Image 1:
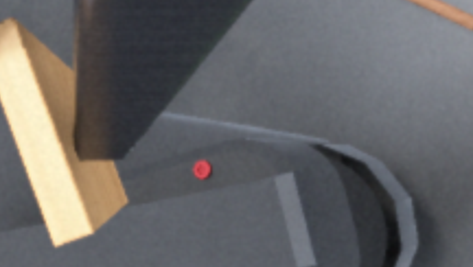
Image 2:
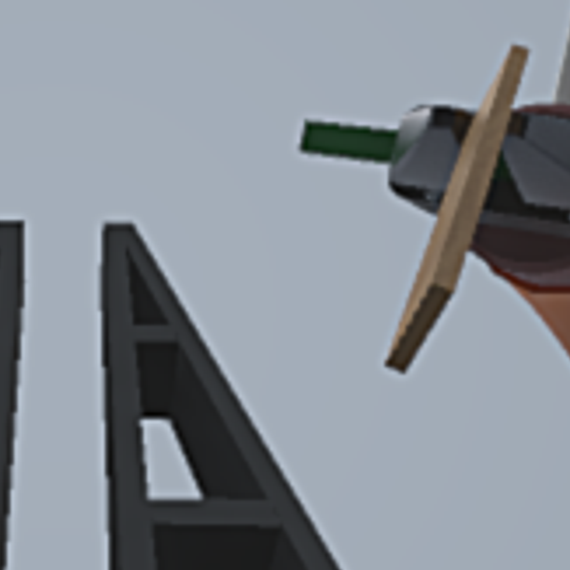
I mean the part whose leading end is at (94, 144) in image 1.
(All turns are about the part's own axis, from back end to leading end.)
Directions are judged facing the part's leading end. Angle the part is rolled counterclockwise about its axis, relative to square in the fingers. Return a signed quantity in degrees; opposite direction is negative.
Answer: -19
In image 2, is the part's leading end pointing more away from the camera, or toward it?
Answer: Toward
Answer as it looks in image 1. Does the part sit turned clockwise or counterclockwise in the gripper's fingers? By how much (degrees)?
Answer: Counterclockwise, 19°
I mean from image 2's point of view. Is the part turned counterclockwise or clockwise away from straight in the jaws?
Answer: Clockwise
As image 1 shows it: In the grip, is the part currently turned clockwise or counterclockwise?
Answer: Counterclockwise
